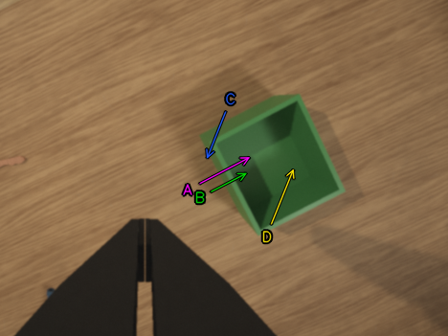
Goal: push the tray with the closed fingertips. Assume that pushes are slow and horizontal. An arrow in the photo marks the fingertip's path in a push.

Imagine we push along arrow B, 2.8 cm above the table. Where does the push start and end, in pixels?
From [211, 191] to [245, 173]

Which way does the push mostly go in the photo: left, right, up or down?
right

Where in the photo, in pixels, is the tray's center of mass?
[264, 160]

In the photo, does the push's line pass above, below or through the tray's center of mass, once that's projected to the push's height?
Through it

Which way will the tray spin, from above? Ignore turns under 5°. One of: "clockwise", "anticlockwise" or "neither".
neither
